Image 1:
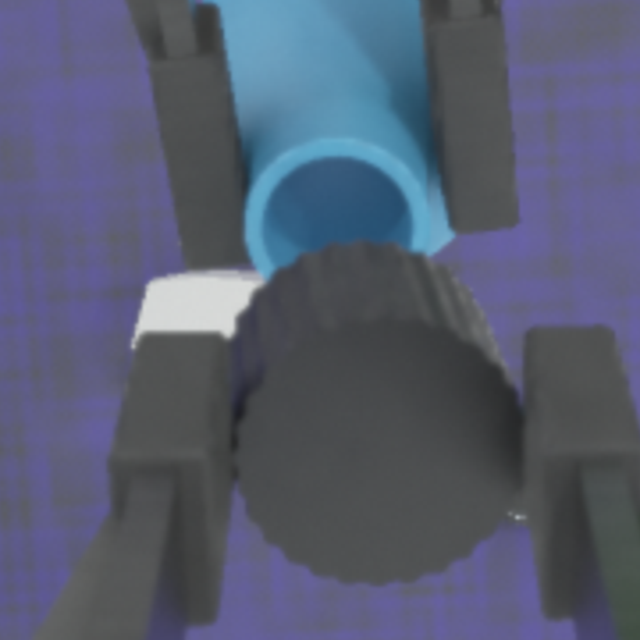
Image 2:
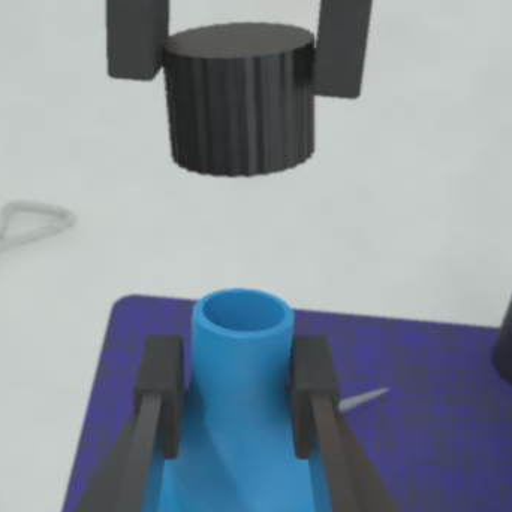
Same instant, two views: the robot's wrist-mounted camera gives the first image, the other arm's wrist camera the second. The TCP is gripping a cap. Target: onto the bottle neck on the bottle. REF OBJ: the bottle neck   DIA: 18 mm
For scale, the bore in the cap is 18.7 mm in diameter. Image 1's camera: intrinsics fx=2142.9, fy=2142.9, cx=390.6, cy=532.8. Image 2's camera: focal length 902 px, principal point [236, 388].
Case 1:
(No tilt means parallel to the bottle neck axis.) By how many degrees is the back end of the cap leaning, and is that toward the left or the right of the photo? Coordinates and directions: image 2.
6°, toward the left.
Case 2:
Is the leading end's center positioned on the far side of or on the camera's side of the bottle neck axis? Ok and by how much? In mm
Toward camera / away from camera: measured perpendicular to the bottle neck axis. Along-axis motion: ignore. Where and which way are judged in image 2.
2.9 mm to the far side
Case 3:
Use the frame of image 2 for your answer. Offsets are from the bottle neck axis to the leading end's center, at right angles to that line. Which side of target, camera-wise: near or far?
Far.
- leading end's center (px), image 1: [359, 369]
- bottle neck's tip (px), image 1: [337, 229]
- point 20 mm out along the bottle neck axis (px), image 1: [335, 305]
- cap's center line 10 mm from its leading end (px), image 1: [372, 416]
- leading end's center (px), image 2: [242, 151]
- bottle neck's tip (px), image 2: [243, 310]
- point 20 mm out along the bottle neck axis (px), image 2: [250, 204]
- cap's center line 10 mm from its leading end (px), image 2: [240, 89]
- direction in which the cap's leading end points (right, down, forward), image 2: [0.05, 0.83, 0.55]
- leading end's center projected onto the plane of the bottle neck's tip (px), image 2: [233, 302]
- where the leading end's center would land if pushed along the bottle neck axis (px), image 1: [359, 256]
